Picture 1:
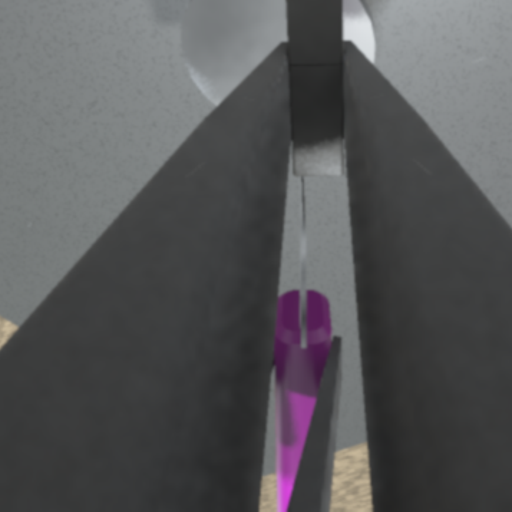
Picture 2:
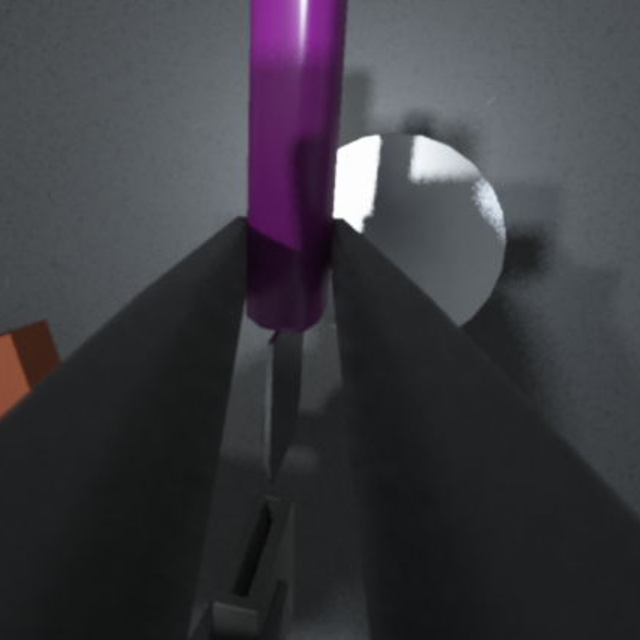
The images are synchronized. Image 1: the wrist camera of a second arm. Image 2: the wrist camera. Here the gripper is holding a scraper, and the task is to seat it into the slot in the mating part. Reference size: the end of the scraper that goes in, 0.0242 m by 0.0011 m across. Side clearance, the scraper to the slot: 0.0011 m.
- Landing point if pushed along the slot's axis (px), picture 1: [300, 124]
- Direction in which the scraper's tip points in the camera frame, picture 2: [-0.03, 0.95, 0.32]
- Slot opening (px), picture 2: [257, 541]
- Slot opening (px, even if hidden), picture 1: [318, 137]
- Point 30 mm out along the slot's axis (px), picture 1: [321, 258]
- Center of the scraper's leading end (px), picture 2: [282, 458]
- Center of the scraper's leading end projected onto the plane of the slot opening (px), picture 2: [282, 522]
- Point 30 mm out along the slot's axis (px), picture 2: [255, 420]
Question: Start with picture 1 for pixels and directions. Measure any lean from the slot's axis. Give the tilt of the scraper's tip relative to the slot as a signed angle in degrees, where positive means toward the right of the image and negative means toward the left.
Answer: +2°
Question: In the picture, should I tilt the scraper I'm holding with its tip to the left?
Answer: Yes
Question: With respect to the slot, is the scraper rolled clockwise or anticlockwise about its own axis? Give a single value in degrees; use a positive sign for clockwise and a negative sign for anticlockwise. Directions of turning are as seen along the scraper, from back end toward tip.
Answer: 3
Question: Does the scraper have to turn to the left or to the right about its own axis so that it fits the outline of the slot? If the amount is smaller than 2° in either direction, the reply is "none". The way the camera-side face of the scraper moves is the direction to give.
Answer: Left
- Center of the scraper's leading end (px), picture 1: [303, 191]
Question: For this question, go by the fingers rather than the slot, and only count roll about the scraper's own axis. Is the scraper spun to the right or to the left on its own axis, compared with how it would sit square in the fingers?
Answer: Right
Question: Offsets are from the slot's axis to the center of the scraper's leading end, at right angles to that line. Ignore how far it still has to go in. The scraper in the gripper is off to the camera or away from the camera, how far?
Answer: Away from the camera, 6.7 mm.
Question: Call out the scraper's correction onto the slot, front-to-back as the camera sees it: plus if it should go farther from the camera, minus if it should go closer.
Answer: -6.7 mm
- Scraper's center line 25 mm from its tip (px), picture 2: [286, 354]
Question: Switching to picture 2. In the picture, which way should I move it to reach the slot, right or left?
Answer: left
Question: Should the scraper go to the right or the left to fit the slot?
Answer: It should go to the left.
